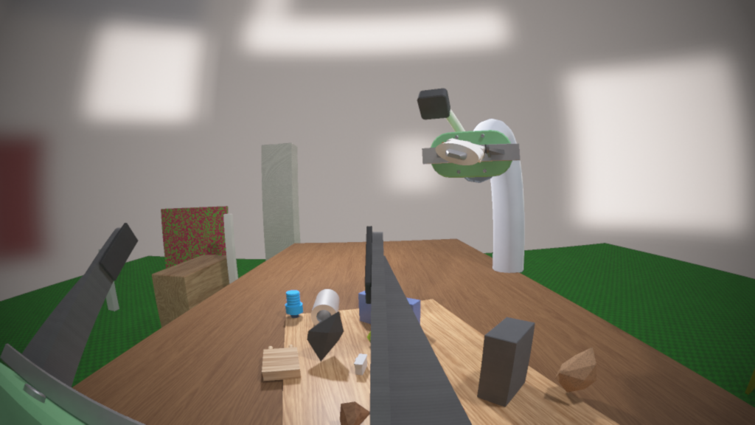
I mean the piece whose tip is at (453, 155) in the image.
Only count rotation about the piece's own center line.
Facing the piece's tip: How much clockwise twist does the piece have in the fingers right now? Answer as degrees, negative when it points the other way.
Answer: 17
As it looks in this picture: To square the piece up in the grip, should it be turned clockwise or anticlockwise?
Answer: anticlockwise
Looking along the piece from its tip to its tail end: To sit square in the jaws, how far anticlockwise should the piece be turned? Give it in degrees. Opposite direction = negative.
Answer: 17
